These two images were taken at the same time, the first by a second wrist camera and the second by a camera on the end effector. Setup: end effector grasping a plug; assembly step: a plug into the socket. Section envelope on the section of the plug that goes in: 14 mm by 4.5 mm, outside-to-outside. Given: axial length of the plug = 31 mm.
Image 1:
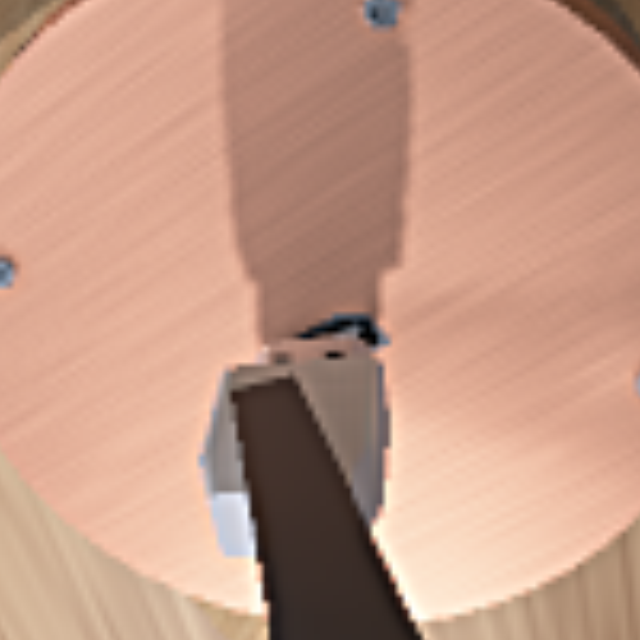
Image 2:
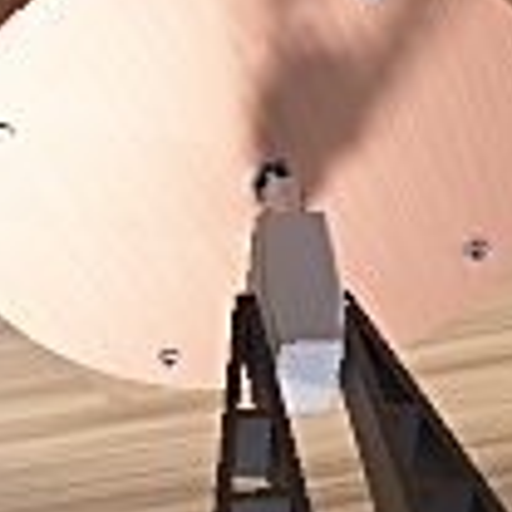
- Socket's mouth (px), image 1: x=319, y=353
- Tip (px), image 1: x=314, y=353
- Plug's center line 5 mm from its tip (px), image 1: x=310, y=377
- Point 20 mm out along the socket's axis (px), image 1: x=302, y=454
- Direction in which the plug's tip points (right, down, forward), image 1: [0.26, -0.55, 0.79]
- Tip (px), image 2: x=276, y=210
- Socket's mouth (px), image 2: x=282, y=201
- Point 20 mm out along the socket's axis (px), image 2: x=301, y=301
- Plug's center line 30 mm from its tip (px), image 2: x=304, y=369
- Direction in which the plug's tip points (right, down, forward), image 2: [-0.01, -0.72, 0.69]
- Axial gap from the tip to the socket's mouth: 2 mm
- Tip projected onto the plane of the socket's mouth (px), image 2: x=274, y=202
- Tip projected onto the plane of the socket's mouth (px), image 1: x=315, y=346
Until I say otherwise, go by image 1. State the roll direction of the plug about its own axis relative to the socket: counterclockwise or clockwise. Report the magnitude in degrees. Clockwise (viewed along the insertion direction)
Clockwise, 27°
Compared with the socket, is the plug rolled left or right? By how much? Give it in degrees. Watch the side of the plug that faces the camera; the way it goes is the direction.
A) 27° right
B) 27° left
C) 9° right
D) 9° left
A
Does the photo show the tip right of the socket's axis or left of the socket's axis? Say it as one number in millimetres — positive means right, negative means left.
-1
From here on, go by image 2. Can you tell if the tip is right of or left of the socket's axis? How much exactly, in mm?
Left, 1 mm
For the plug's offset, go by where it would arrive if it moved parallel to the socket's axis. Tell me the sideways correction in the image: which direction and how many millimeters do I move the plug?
Right, 1 mm
